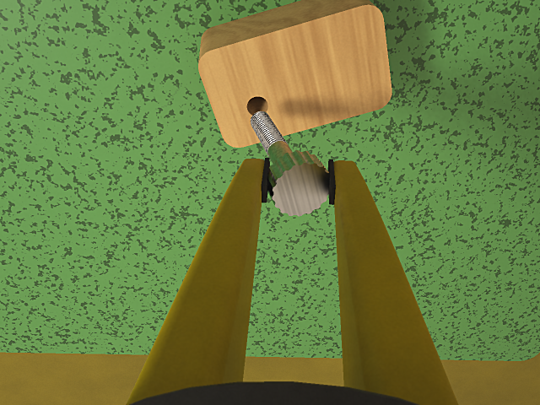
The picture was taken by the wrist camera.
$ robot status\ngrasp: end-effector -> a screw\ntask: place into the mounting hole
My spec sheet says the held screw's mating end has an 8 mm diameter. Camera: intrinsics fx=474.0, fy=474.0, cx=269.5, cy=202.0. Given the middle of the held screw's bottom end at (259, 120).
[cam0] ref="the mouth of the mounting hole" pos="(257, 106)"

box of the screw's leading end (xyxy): [250, 110, 269, 129]
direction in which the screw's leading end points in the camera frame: [-0.27, -0.55, 0.79]
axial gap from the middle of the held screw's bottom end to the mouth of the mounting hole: 0.0145 m
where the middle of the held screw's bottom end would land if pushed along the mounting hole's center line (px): (257, 104)
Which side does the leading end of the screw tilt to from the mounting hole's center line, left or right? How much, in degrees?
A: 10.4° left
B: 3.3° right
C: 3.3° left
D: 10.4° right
A
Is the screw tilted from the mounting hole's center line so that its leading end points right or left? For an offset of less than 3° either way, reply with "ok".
left
